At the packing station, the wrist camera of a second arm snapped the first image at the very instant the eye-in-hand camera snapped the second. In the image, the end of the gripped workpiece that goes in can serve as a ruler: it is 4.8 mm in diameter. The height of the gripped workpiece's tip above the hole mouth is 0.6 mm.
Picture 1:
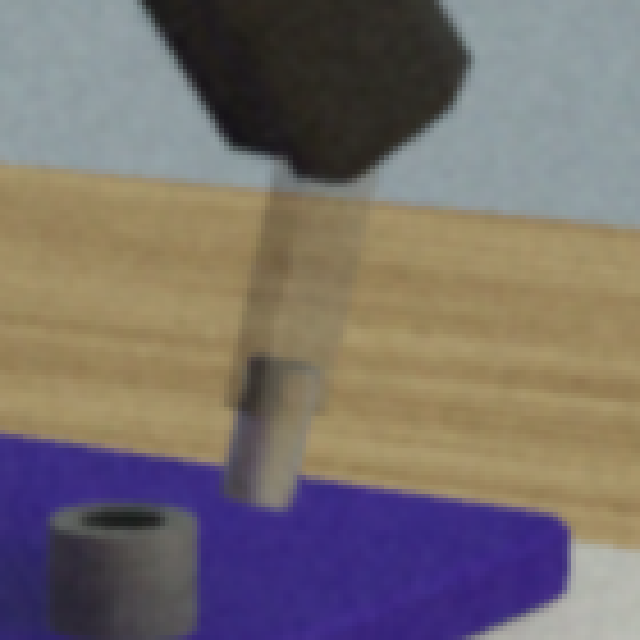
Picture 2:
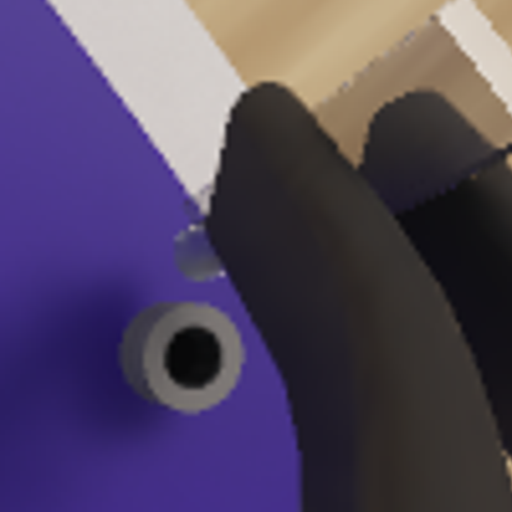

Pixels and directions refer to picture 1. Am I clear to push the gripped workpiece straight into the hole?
Not yet. Swing the gripped workpiece's back end 11° to the left and 3° toward the viewer, pivoting on its tip. Shift the gripped workpiece 8.4 mm to the left and 3.2 mm toward the viewer. Then guide it straight in.
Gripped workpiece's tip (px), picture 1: (254, 499)
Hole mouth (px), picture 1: (123, 519)
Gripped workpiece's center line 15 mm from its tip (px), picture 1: (305, 268)
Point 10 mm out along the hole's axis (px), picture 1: (124, 363)
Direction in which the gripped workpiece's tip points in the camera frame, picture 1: [-0.19, 0.94, 0.30]
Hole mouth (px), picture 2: (193, 357)
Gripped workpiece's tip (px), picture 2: (197, 254)
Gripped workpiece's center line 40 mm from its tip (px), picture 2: (433, 109)
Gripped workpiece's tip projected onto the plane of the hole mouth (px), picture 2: (194, 254)
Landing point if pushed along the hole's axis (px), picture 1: (254, 508)

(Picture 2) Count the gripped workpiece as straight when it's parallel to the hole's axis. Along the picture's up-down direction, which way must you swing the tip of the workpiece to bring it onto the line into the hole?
Upward

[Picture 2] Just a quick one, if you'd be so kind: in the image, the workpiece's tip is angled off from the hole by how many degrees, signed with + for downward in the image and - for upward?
+12°
